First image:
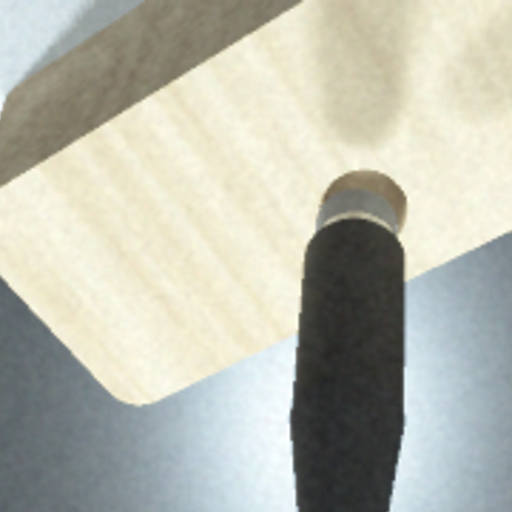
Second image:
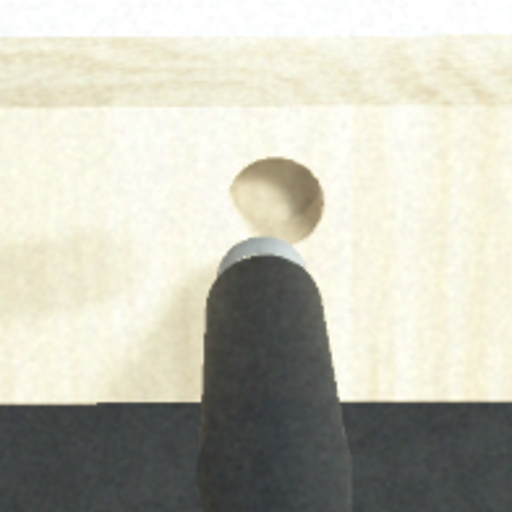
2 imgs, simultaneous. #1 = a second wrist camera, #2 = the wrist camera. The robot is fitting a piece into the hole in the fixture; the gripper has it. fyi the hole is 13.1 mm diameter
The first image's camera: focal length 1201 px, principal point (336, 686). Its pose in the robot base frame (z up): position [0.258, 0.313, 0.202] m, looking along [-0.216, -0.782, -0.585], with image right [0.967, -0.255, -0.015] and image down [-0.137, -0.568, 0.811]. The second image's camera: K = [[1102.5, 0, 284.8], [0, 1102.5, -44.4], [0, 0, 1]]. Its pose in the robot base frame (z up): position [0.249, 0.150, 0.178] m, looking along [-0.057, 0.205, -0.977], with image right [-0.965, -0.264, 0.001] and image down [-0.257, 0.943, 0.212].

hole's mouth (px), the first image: (364, 211)
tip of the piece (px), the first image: (356, 222)
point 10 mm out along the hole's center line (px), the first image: (364, 251)
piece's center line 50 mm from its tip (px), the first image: (343, 490)
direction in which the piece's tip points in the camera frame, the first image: [0.04, -0.84, 0.54]
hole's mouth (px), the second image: (275, 203)
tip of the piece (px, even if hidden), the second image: (262, 276)
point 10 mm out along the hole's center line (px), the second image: (274, 237)
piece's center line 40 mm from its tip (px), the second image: (275, 479)
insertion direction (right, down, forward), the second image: [0.00, -0.21, 0.98]
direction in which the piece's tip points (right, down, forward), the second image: [-0.05, -0.18, 0.98]
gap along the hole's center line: 11 mm
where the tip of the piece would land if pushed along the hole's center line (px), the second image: (263, 237)
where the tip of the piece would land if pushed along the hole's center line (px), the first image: (357, 179)

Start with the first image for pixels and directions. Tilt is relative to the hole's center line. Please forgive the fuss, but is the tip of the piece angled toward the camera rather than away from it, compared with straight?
Yes

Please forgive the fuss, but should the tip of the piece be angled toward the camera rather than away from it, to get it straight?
No

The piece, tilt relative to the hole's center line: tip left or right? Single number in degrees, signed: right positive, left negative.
1

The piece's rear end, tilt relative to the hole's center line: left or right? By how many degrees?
left, 1 degree

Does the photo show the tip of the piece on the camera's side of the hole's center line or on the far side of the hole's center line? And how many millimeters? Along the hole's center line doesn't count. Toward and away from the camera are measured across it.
camera's side, 5 mm

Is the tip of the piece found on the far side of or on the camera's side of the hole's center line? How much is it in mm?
camera's side, 5 mm

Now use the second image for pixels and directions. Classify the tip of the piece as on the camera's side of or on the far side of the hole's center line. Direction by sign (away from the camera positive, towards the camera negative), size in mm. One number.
5

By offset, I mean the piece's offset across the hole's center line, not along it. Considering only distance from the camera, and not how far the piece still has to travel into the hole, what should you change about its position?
Move it closer to the camera
